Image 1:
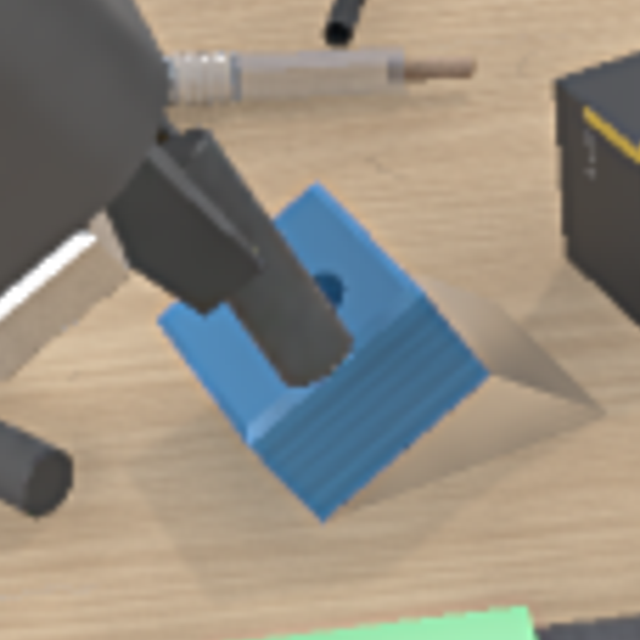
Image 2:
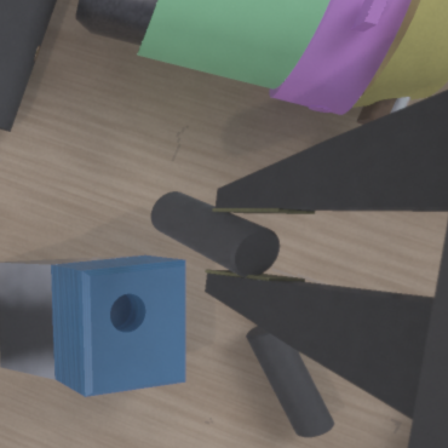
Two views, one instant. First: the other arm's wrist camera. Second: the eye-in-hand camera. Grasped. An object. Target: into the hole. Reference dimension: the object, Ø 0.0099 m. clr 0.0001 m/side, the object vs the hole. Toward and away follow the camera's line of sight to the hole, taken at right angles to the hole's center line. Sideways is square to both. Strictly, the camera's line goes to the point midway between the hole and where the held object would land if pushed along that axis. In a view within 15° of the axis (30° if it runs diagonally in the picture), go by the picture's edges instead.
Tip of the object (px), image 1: (320, 362)
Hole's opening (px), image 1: (310, 303)
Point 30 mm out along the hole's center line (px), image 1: (183, 156)
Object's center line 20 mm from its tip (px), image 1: (228, 233)
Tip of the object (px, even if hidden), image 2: (169, 211)
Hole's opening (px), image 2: (128, 313)
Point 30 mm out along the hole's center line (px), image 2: (205, 335)
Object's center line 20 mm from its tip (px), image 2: (219, 235)
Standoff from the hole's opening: 1.23 cm
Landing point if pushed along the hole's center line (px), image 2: (139, 211)
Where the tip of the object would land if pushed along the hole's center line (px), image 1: (372, 421)
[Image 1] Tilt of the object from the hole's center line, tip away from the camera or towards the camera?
Towards
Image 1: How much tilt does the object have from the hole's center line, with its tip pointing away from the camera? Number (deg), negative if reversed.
-13.5
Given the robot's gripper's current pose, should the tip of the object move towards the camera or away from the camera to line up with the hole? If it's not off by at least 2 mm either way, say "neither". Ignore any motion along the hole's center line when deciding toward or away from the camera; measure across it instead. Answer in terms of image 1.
Away
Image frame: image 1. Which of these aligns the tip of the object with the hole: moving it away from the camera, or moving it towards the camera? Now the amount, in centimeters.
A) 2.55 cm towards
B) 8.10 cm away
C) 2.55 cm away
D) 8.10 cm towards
C
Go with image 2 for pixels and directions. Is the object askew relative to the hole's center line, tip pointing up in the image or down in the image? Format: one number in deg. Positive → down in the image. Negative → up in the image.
-14.4
